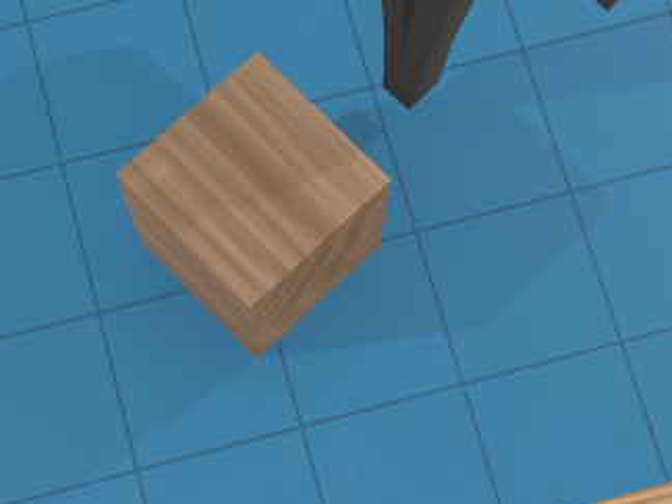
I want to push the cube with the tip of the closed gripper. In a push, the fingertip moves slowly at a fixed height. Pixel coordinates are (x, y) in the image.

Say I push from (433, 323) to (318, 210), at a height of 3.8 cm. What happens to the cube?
It slides, and turns counterclockwise by about 10° (seen from above).
